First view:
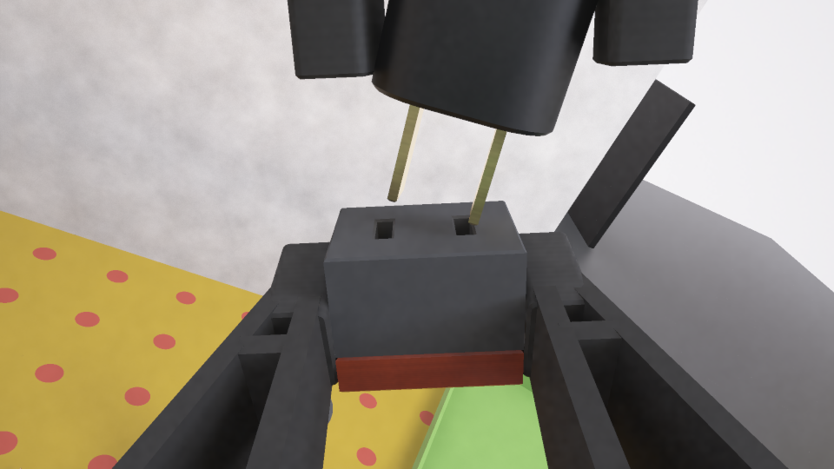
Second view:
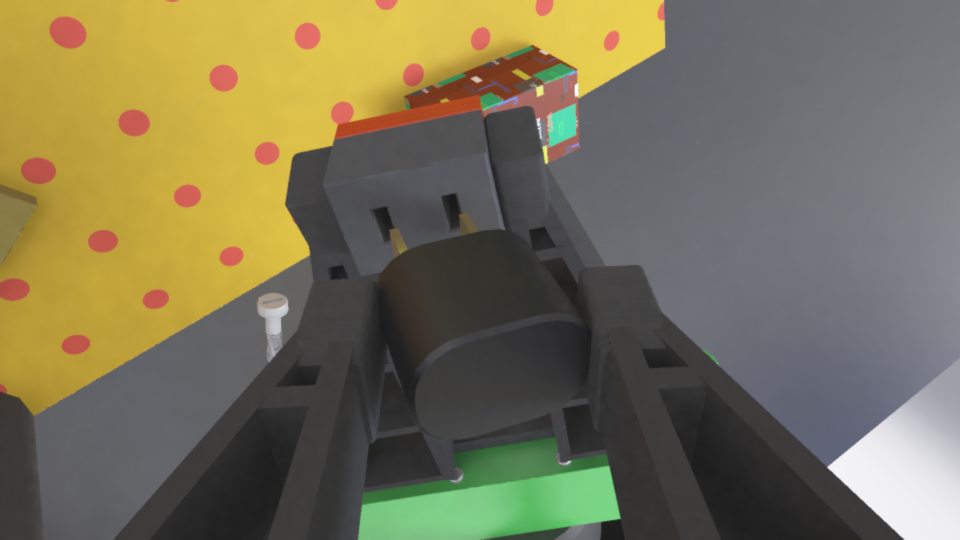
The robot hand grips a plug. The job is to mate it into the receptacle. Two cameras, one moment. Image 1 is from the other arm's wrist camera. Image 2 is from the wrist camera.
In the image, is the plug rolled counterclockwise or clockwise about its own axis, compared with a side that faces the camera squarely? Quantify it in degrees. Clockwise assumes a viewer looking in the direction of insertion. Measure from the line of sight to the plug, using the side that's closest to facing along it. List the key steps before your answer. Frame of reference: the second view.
Across its leading end, its midline runs from (391, 243) to (467, 226)
Square to the camera, that would run from (394, 253) to (464, 216)
So it's rolled about 18° clockwise
Answer: 18 degrees clockwise

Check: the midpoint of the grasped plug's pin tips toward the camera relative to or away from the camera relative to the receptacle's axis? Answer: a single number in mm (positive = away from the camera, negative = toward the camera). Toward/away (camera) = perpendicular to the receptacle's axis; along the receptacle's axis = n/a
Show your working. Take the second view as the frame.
The second view: leading end at (429, 234), receptacle at (418, 219)
The first view: leading end at (434, 207), receptacle at (423, 226)
Let g be the gap along the axis, d the offset away from the second view's camera, and s the offset to the right in the second view
s ≈ 2.1 mm
In the second view it looks 2.7 mm out along the axis: 0.57 g + 0.82 d - 0.01 s = 2.7
In the first view it looks 2.9 mm out along the axis: 0.92 g - 0.37 d - 0.1 s = 2.9
Solving: g = 3.7 mm, d = 0.8 mm
Answer: 0.8

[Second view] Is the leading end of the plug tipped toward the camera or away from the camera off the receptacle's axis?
Away

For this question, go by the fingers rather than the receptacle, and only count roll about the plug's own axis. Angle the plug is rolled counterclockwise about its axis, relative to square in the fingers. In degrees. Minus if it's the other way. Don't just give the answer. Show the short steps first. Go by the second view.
Across its leading end, its midline runs from (391, 243) to (467, 226)
Square in the fingers, that would run from (391, 243) to (467, 226)
So it's rolled about 0°
Answer: 0

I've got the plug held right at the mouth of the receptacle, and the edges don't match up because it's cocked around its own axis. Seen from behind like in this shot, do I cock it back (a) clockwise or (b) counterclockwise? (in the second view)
b

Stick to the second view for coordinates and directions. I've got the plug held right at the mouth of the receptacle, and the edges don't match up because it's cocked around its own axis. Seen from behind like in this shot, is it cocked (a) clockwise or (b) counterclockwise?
a

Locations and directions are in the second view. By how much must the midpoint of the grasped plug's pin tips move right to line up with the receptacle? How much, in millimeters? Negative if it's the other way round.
-2.1

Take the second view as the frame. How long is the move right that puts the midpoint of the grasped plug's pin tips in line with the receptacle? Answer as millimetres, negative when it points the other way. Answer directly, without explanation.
-2.1

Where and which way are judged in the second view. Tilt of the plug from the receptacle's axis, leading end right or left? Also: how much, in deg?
16 degrees left

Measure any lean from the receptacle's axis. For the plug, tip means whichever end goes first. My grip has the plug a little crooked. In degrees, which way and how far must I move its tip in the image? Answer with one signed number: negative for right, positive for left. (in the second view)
-16°

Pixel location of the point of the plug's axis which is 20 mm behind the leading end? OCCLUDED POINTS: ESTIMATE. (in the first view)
(469, 79)

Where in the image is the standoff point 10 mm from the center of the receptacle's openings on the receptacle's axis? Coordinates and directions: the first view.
(420, 166)

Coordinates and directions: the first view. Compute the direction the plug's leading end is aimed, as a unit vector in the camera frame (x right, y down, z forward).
[-0.24, 0.89, 0.38]

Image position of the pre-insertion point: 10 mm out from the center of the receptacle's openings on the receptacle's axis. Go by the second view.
(417, 252)

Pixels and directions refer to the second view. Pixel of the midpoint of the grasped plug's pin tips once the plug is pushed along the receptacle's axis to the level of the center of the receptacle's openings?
(430, 223)

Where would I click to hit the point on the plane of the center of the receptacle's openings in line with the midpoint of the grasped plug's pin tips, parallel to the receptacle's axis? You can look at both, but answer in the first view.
(435, 229)
